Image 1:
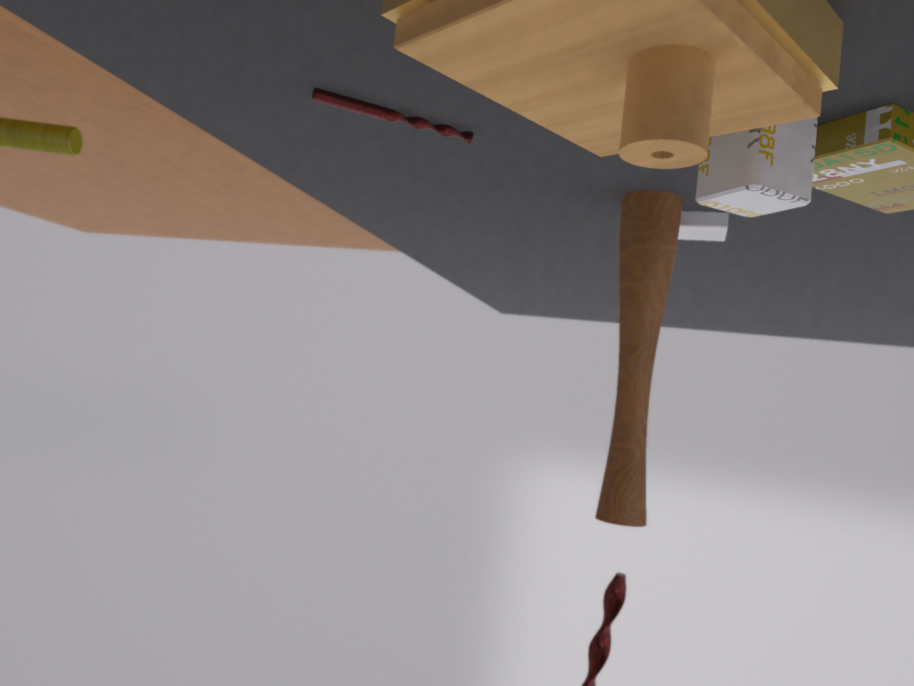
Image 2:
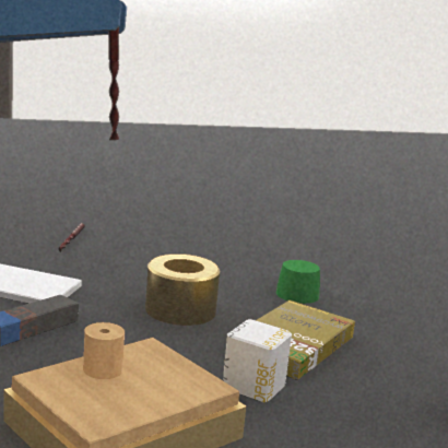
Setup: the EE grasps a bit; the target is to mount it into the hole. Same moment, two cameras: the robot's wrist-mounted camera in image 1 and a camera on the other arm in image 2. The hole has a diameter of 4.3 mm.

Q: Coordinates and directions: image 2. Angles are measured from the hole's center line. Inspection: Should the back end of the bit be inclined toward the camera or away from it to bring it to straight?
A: The back end should be inclined 11° away from the camera.

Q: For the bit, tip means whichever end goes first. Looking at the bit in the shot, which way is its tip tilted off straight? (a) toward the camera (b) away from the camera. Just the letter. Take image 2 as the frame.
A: b

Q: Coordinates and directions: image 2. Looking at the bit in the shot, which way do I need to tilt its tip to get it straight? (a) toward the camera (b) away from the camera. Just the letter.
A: a

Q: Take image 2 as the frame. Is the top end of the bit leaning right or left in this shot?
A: Left.

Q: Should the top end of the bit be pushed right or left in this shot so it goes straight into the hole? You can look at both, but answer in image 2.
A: Right.
